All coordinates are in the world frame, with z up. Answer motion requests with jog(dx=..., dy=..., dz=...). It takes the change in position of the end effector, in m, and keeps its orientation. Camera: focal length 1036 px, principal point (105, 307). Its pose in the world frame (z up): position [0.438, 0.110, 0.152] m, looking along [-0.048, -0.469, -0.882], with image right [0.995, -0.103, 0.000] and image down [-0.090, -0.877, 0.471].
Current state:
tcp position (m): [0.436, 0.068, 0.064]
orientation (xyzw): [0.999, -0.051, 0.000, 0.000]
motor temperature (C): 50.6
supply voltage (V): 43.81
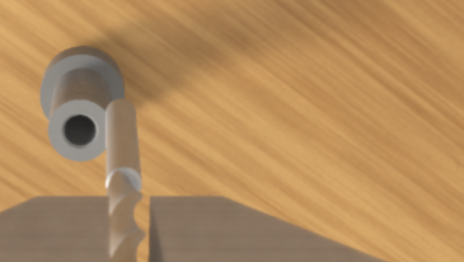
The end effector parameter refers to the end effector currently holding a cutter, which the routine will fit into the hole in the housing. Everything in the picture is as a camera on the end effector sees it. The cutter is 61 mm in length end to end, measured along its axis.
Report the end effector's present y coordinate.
0.068
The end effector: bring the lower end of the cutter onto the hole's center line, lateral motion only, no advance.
jog(dx=-0.006, dy=-0.002, dz=0.000)
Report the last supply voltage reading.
43.81 V
